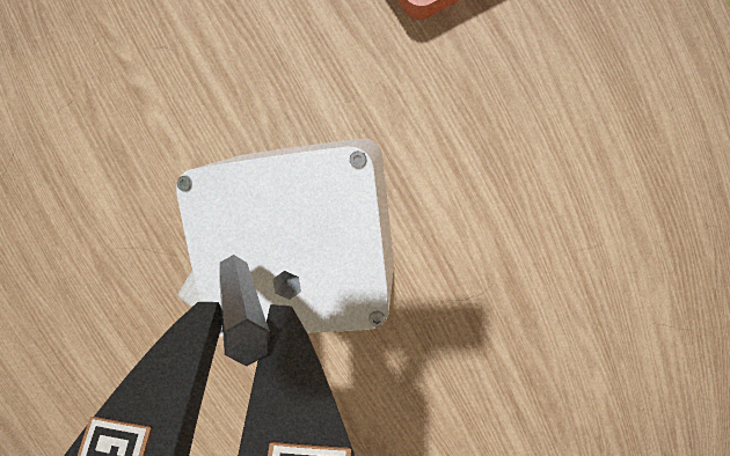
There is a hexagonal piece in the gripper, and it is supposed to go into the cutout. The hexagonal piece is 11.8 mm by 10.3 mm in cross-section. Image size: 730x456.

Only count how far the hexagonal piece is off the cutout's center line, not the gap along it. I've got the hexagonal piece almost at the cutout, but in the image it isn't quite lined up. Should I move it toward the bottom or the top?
bottom

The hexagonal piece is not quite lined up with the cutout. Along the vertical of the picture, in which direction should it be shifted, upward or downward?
Downward
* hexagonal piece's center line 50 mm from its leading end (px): (241, 313)
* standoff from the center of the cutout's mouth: 30.4 mm
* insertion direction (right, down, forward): [0.12, -0.31, 0.94]

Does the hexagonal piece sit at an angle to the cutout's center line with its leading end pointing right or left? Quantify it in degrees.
left, 23.0 degrees

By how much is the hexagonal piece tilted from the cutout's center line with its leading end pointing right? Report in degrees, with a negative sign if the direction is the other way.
-23.0
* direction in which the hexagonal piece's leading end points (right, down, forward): [-0.28, -0.23, 0.93]

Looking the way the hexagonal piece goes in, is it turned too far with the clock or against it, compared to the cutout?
With it
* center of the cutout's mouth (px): (286, 285)
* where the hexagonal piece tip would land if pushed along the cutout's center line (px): (257, 247)

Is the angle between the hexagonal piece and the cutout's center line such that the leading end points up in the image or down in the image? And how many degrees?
down, 4.6 degrees

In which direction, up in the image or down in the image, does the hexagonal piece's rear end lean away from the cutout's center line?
up
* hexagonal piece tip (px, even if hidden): (233, 269)
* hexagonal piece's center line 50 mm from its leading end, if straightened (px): (172, 327)
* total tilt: 23.5 degrees
